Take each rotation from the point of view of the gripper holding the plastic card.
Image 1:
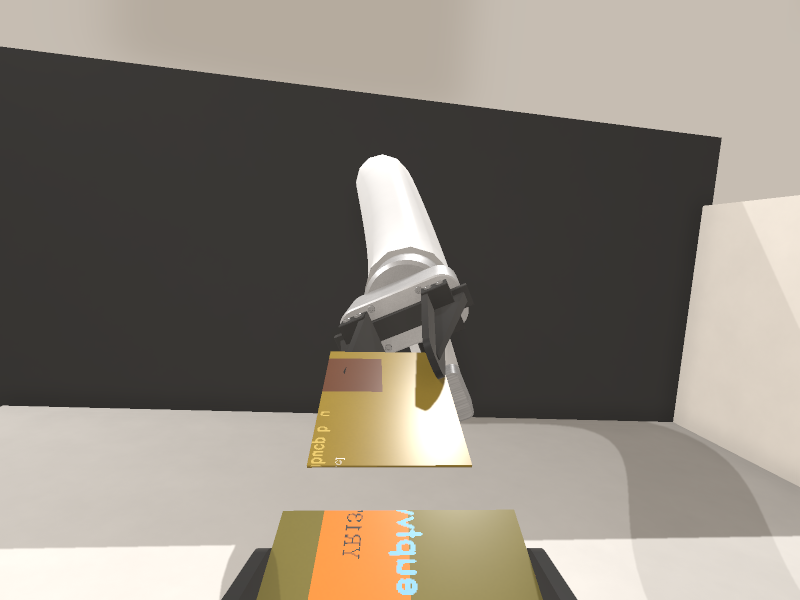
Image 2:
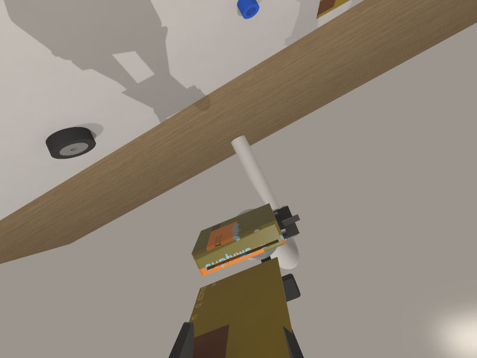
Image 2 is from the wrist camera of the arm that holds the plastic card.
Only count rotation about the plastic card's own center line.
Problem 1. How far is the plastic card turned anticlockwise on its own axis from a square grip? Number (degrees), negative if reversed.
25

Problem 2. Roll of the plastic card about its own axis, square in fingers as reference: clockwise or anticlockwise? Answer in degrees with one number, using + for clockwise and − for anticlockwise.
-25

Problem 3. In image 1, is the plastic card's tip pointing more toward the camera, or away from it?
toward
